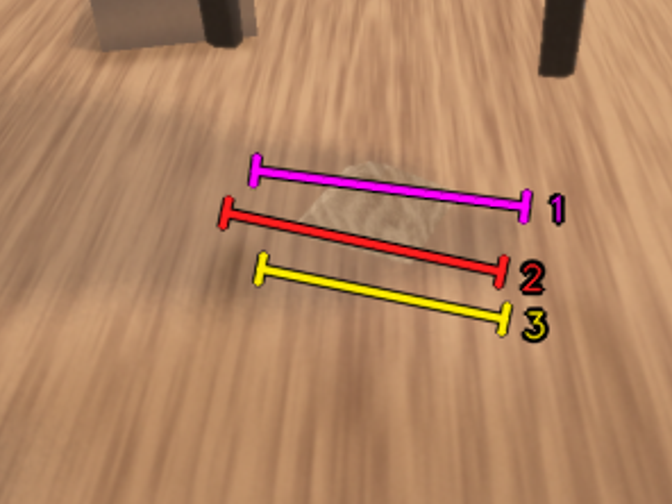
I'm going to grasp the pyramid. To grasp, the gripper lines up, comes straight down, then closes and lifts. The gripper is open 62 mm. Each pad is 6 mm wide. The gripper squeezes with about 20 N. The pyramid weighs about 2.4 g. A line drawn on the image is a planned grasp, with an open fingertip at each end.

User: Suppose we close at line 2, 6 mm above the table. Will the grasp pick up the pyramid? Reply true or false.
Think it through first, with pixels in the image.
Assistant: Open fingertips: (225, 212) and (501, 271)
Way in: clear.
Between the pads: nothing. They close 7 mm to the side of it.
Answer: false
